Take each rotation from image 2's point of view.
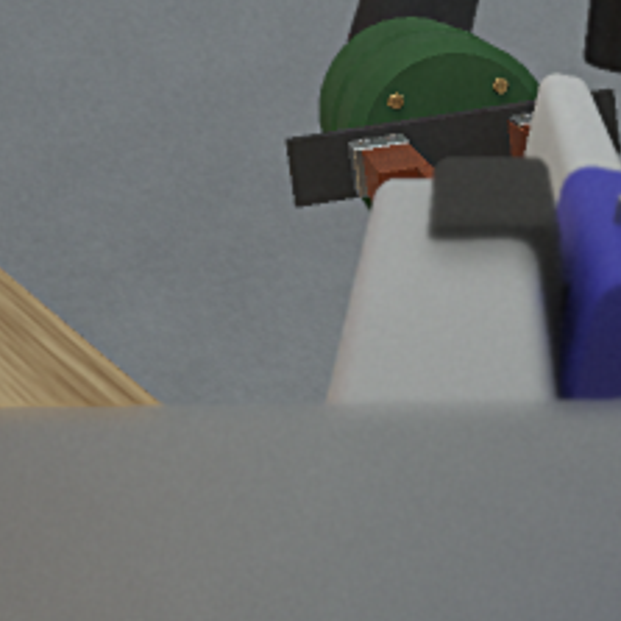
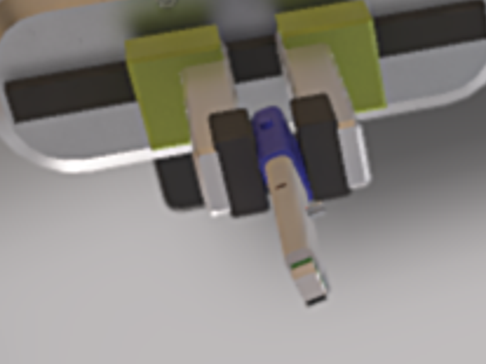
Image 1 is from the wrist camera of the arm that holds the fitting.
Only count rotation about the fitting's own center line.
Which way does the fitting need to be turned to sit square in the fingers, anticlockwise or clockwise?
clockwise
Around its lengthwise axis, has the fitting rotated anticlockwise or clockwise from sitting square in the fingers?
anticlockwise
